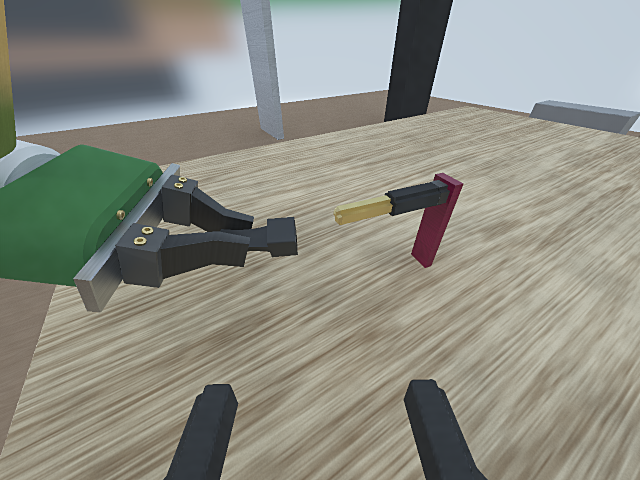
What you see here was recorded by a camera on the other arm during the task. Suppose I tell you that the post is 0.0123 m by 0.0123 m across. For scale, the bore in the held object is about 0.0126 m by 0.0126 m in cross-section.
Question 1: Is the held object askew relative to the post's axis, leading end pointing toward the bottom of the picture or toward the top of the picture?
down
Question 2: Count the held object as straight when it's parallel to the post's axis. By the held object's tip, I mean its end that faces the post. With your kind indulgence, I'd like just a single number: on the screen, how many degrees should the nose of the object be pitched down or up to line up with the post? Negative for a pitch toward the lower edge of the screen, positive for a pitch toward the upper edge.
+9°
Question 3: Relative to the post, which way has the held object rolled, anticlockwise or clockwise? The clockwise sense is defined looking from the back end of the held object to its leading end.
clockwise
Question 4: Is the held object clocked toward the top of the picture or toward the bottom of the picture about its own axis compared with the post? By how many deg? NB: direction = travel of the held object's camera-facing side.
19° down
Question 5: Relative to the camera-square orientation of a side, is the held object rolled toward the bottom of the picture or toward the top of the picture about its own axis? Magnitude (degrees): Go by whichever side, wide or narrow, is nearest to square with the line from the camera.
32° up
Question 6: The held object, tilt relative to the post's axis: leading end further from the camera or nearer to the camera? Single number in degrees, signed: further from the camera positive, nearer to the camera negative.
-13
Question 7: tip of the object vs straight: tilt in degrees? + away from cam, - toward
-13°
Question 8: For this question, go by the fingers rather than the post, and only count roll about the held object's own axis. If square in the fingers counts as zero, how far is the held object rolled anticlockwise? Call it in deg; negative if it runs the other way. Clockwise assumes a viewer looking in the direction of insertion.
-17
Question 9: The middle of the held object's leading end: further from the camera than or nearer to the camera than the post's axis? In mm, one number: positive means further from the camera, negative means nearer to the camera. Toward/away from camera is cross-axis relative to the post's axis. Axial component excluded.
2.2
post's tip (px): (335, 216)
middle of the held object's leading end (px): (296, 236)
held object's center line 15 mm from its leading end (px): (273, 238)
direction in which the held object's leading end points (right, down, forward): [1.00, -0.08, 0.05]
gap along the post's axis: 30.1 mm
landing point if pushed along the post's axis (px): (336, 226)
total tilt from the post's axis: 16°
